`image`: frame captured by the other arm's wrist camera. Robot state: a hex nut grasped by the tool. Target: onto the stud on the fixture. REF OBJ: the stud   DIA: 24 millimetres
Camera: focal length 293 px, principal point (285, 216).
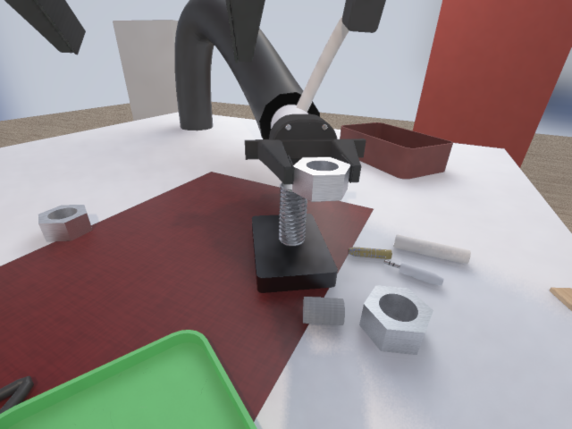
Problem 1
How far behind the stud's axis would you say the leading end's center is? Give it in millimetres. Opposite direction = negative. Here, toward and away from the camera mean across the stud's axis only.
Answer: -12.6
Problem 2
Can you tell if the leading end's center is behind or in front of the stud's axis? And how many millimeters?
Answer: In front, 12.6 mm
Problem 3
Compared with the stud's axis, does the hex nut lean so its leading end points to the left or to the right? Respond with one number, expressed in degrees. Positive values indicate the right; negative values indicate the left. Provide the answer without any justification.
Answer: 0
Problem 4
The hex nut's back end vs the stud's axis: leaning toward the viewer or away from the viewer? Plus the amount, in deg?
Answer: 0°
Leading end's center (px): (320, 190)
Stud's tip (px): (294, 184)
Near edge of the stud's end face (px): (293, 189)
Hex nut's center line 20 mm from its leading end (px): (322, 166)
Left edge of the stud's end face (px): (281, 183)
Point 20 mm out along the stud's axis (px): (295, 161)
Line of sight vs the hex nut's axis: 66°
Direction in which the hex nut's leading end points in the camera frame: [-0.02, 0.87, 0.48]
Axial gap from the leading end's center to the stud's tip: 1.4 mm
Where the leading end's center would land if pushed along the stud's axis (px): (319, 192)
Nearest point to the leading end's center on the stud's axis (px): (294, 182)
